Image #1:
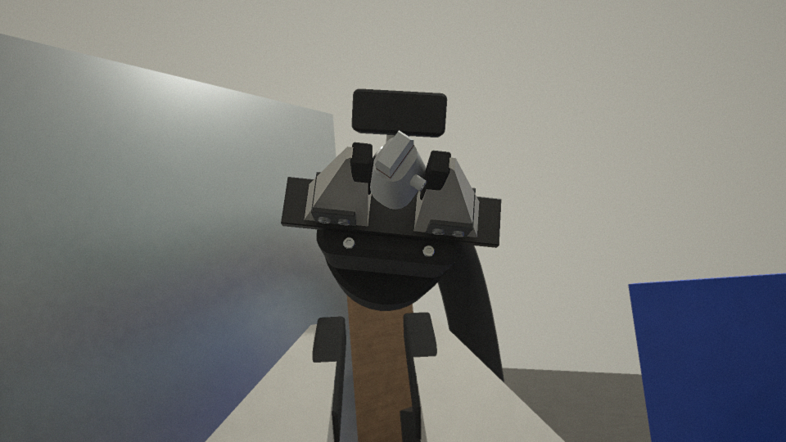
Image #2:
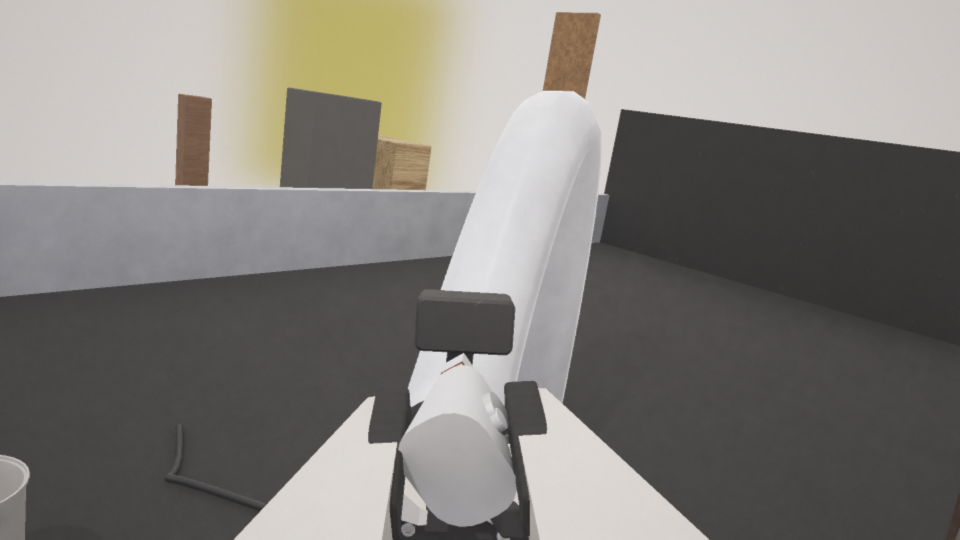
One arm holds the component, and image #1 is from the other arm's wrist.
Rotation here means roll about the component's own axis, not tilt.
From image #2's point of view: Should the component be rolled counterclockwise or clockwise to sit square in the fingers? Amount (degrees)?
29.4° clockwise
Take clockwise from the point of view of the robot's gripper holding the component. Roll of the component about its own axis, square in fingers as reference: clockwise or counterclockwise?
Counterclockwise
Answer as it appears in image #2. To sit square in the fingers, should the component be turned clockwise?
Yes
